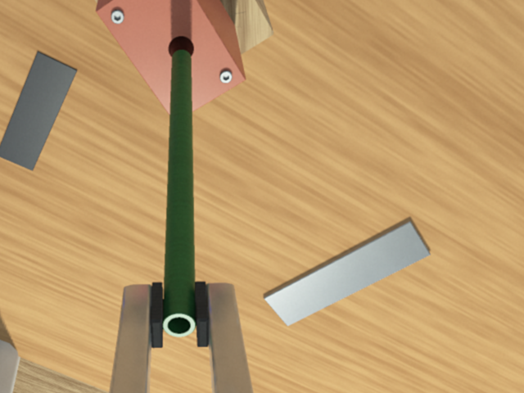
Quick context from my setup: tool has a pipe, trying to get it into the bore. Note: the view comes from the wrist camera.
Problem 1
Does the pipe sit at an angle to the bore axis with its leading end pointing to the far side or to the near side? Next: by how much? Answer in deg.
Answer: near side, 1 degree
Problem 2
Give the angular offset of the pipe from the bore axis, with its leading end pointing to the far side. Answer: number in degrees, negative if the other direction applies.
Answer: -1
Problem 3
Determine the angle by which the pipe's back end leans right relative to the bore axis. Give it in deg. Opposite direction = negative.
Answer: -1
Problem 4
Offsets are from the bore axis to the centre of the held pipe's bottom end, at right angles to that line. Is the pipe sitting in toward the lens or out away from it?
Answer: out
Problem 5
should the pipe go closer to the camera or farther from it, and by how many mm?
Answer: closer to the camera, 2.0 mm
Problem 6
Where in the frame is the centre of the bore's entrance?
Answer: x=181, y=48
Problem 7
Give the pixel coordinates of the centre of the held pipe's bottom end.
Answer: x=181, y=59
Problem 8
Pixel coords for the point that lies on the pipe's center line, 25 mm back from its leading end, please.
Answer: x=181, y=90
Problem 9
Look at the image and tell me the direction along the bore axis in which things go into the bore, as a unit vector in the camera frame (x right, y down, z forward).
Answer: [-0.01, -0.65, 0.76]
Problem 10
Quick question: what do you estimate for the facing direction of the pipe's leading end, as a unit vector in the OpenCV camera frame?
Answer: [0.01, -0.66, 0.75]
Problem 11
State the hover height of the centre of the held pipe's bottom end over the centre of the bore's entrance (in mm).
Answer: 4.7 mm
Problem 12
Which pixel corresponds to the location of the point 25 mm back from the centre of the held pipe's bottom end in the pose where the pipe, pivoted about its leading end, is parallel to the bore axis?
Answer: x=182, y=89
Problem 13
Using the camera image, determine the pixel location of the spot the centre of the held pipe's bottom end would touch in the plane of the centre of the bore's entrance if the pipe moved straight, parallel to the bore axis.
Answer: x=181, y=54
